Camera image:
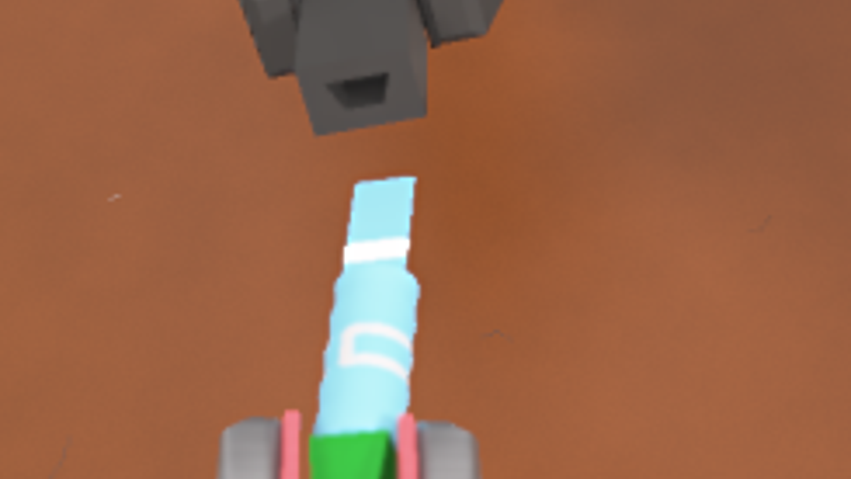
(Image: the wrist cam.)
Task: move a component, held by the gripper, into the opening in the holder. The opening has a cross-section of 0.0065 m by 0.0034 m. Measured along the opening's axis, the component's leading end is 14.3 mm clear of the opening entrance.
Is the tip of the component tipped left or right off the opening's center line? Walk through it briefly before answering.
Tip at [388, 190]
30 mm back along its center line: [358, 441]
If it were straight, that would be at [381, 425]
The difference has a component of 22.2 px left
At about 12.7 px/mm, that's 22.2 / 12.7 = 1.7 mm
Its rear end leans asin(1.7 / 30) = 3° that way, so its tip points right
Final answer: right
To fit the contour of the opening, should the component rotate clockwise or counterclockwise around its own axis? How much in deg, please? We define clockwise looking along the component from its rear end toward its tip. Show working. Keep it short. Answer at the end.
Across its tip, its midline runs from [360, 194] to [417, 187]
Matched to the opening, that would run from [360, 194] to [417, 187]
So it's rolled about 0°
Final answer: 0°
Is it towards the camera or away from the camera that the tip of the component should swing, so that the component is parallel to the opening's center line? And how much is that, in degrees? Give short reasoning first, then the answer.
If it were straight, the component would be seen about 37° from end-on
It's seen about 41° from end-on
Its rear end leans 41 - 37 = 4° away from the camera, so its tip points towards the camera
Final answer: 4° away
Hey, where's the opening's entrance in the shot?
[360, 93]
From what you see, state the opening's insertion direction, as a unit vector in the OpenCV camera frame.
[0.07, -0.42, 0.91]
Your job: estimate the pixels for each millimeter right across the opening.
10.2
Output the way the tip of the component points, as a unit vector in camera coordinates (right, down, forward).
[0.13, -0.47, 0.87]
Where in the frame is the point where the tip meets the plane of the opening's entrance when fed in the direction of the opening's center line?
[391, 101]
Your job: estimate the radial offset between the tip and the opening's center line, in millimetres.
3.2
